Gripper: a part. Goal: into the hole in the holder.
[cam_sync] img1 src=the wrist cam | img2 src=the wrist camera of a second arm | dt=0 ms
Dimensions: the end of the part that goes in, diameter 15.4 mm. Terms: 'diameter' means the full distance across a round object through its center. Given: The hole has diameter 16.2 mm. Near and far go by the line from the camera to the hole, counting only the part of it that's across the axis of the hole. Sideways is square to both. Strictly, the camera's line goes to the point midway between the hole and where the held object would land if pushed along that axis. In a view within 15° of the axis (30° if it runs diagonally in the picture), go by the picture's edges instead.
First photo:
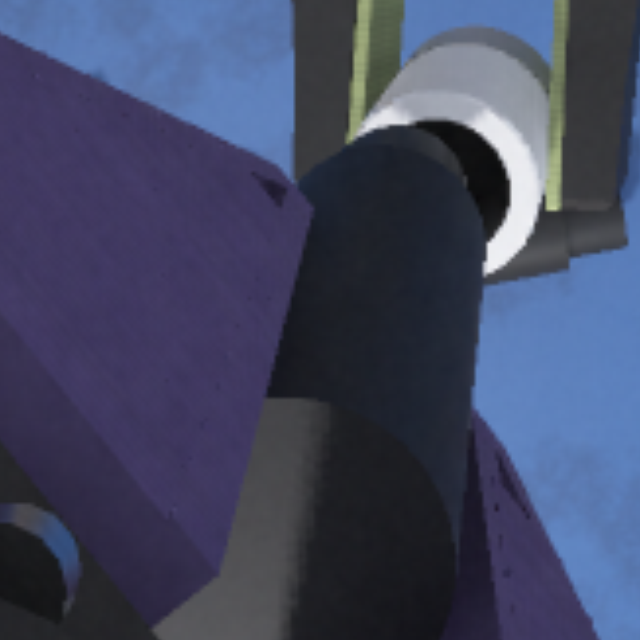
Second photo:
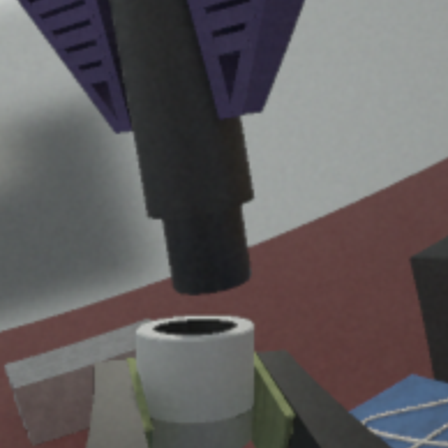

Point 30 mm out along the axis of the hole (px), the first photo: (367, 335)
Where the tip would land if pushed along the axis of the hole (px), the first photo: (416, 157)
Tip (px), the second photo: (212, 283)
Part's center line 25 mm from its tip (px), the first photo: (365, 296)
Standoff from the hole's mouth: 9.1 mm
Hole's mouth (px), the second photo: (195, 326)
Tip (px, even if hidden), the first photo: (396, 193)
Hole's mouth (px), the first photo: (439, 188)
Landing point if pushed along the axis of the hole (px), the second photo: (213, 328)
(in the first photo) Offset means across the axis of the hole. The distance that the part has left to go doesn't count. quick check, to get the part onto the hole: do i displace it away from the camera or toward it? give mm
away from the camera, 2.0 mm
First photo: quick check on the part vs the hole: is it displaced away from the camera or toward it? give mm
toward the camera, 2.0 mm
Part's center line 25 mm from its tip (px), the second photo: (192, 156)
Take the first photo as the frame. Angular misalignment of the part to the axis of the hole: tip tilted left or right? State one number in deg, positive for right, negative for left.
-5
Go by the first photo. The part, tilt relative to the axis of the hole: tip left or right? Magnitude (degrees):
5 degrees left
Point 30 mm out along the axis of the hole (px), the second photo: (191, 177)
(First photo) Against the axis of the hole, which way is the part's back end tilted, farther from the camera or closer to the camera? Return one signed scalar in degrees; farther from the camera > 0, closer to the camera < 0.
-8
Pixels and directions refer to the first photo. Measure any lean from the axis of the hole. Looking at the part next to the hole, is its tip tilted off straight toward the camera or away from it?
Its tip is tilted off away from the camera.
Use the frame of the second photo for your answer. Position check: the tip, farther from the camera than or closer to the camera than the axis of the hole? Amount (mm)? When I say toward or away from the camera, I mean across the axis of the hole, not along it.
2.9 mm closer
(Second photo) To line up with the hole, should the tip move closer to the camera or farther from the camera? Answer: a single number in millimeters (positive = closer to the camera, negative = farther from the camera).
-2.9
